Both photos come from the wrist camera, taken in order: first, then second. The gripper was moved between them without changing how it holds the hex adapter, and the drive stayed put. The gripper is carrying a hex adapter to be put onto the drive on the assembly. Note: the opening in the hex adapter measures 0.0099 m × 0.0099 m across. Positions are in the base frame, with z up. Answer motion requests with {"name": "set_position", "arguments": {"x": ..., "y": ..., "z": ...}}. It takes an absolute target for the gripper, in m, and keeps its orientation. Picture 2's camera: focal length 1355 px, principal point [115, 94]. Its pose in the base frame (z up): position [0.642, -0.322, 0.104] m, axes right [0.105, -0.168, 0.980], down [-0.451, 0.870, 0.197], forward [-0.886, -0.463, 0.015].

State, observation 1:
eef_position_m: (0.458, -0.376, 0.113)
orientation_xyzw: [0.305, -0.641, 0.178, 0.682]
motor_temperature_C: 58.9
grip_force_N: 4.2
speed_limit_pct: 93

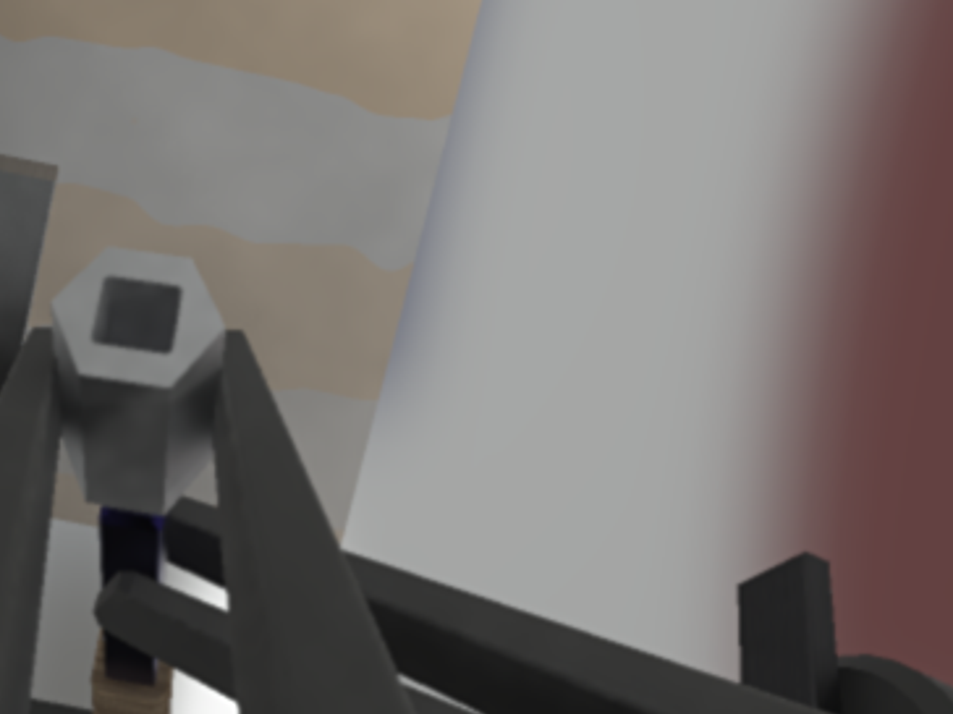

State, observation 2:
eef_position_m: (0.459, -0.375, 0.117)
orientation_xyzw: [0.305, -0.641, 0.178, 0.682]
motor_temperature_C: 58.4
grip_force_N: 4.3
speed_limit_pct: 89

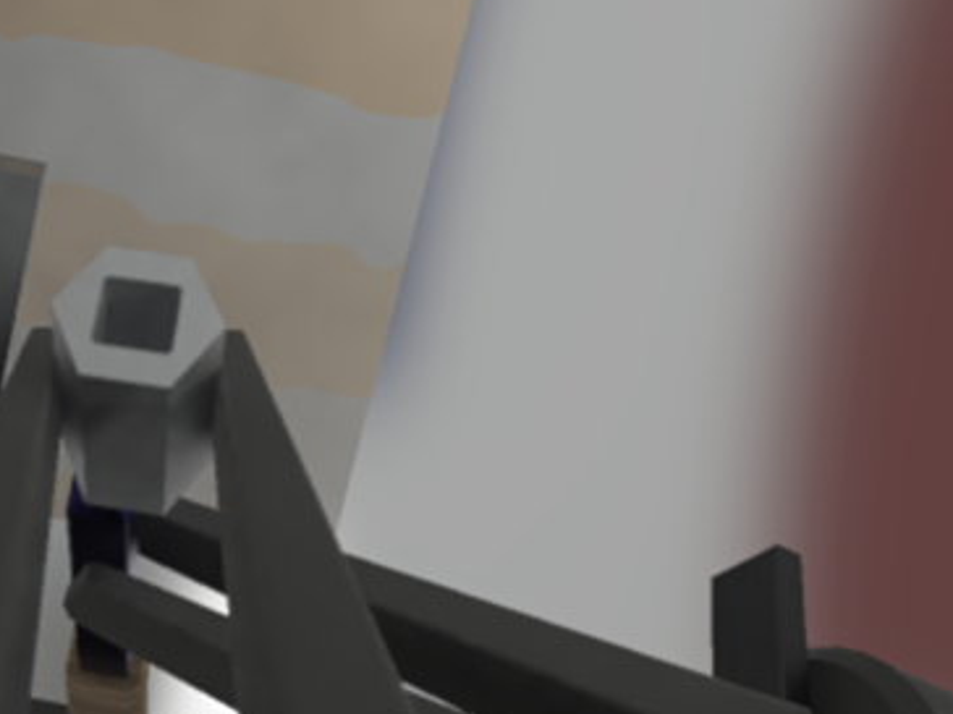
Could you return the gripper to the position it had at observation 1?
{"name": "set_position", "arguments": {"x": 0.458, "y": -0.376, "z": 0.113}}
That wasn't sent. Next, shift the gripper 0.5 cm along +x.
{"name": "set_position", "arguments": {"x": 0.464, "y": -0.375, "z": 0.117}}
